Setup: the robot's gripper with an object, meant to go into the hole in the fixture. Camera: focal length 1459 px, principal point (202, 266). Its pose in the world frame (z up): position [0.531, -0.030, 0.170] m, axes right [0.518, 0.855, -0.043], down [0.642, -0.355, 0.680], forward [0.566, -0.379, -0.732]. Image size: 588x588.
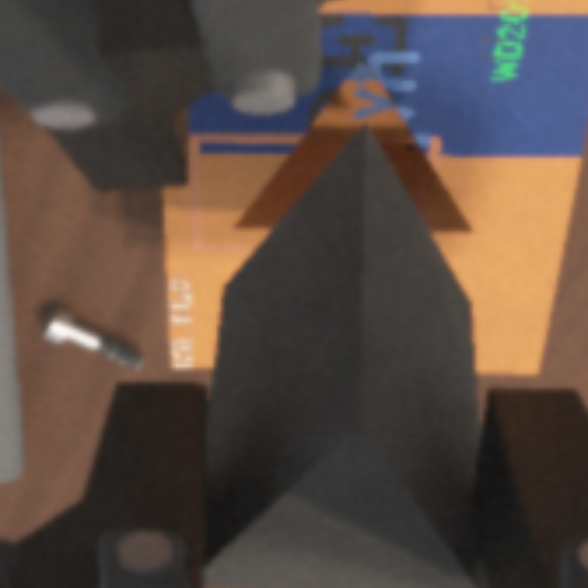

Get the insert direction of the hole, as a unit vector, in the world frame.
[0.00, 0.00, -1.00]
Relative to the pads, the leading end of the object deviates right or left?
Right
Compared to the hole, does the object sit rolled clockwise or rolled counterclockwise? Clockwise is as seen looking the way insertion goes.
Clockwise
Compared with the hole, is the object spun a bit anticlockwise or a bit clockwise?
clockwise
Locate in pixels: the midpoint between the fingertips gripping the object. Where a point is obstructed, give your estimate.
(342, 450)
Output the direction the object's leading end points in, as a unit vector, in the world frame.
[0.03, 0.04, -1.00]
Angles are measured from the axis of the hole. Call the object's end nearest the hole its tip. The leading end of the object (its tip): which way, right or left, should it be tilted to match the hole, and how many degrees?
Left, 3°
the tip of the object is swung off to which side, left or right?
right
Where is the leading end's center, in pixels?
(352, 241)
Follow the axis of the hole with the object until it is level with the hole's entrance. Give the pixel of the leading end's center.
(349, 173)
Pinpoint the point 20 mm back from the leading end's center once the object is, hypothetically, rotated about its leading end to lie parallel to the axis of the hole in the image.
(358, 363)
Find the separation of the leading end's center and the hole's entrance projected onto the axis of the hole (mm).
12.7
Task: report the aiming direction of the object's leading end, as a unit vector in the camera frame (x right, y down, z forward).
[0.09, -0.68, 0.73]
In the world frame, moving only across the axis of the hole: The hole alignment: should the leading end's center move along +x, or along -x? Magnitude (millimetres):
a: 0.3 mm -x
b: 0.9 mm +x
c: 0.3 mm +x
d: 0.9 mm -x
b
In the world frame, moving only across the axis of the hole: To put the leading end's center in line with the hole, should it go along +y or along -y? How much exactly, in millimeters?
0.5 mm +y
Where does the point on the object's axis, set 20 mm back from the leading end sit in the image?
(349, 362)
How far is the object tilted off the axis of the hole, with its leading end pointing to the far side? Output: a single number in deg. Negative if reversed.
0
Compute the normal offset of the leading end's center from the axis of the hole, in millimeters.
1.0
